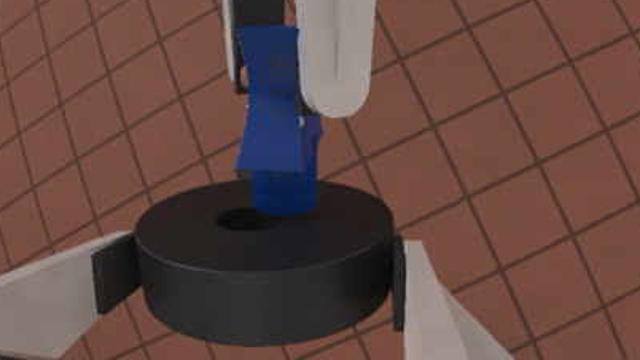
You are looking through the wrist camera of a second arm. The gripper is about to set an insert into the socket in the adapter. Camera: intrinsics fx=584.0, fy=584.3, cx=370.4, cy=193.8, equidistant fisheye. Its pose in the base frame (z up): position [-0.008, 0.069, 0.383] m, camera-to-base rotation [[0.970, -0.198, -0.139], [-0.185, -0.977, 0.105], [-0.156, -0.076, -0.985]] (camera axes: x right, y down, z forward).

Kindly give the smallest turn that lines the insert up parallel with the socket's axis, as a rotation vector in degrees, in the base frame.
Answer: [2, -1, 2]

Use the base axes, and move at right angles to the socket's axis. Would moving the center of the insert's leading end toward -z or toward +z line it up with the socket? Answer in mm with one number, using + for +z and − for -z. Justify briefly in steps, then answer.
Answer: Move to the right ≈ -8.7 mm, along [0.94, -0.12, -0.32]
Move away from the viewer ≈ -3.8 mm, along [-0.24, 0.44, -0.86]
z: -8.7 × -0.32 + -3.8 × -0.86 = 6.1 mm
=> 6.1

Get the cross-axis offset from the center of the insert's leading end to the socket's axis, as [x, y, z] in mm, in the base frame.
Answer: [-7.2, -0.7, 6.1]

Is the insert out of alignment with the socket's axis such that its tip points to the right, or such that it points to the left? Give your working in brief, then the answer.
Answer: Tip at [284, 205]
30 mm back along its center line: [286, 84]
If it were straight, that would be at [281, 85]
The difference has a component of 5.3 px to the right
At about 4.21 px/mm, that's 5.3 / 4.21 = 1.3 mm
Its rear end leans asin(1.3 / 30) = 2° that way, so its tip points to the left
=> left

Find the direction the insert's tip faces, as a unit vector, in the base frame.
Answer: [-0.28, -0.89, -0.36]

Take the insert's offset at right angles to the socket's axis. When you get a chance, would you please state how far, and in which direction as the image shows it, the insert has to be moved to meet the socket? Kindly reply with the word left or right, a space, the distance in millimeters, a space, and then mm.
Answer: left 8.7 mm

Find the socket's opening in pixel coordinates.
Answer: [250, 217]

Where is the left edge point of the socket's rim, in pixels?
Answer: [216, 219]

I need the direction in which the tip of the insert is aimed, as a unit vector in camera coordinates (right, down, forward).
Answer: [-0.05, 0.95, 0.30]

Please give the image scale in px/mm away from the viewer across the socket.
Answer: 1.5

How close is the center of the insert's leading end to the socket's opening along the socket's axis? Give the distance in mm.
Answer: 1.5 mm

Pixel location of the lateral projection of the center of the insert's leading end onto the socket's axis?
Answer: [249, 212]

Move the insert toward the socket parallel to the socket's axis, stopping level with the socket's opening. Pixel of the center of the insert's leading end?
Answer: [284, 210]
